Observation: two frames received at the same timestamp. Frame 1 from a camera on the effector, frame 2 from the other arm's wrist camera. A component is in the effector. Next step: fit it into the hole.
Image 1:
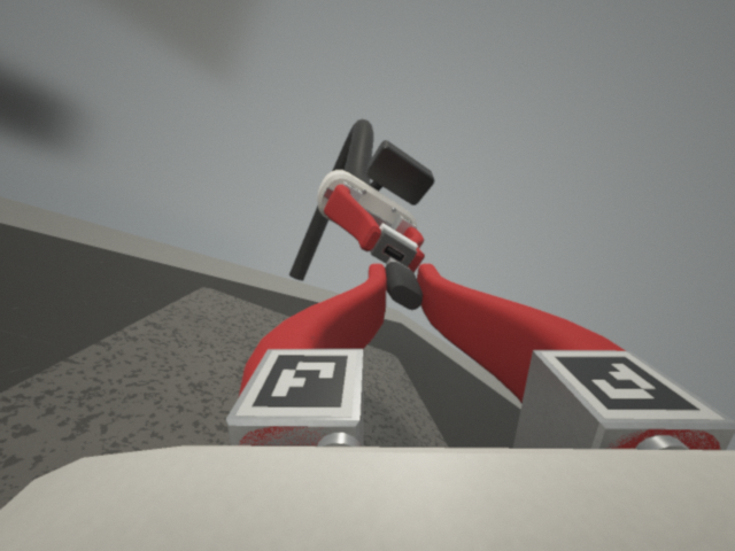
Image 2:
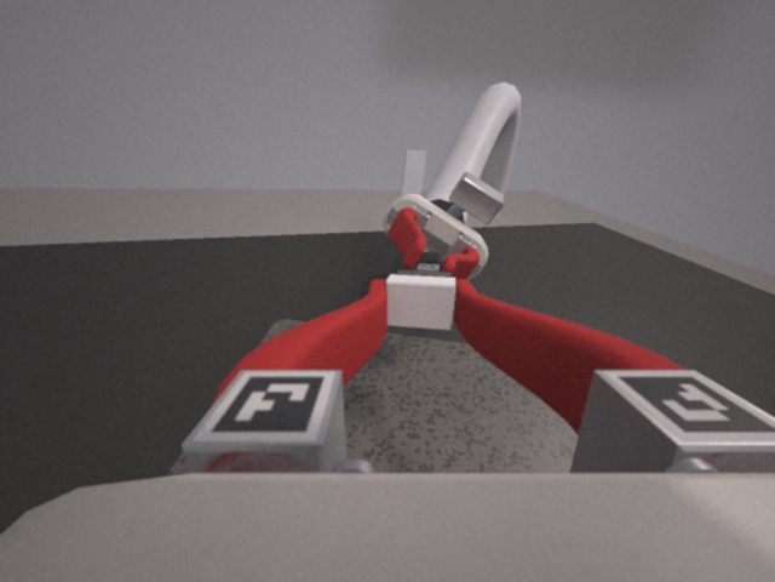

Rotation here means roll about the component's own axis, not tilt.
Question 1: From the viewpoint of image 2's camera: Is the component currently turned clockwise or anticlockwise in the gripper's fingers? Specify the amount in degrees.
31° anticlockwise

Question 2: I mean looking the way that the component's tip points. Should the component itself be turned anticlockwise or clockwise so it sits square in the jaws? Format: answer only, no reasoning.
anticlockwise

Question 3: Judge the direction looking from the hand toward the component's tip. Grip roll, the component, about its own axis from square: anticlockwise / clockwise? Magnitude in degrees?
31° clockwise

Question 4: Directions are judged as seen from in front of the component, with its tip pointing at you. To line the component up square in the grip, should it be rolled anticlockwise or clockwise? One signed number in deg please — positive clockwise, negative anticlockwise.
31

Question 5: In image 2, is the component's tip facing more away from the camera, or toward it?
toward
